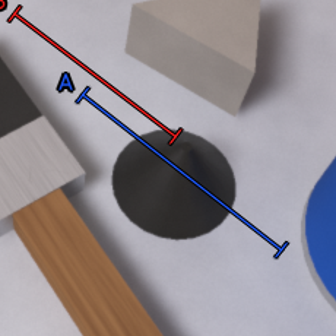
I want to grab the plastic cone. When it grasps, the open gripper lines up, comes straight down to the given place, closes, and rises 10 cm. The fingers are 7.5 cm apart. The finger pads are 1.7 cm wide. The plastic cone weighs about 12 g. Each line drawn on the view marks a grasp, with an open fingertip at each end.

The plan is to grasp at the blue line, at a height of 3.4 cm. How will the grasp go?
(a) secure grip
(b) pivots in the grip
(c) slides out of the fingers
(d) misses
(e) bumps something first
d
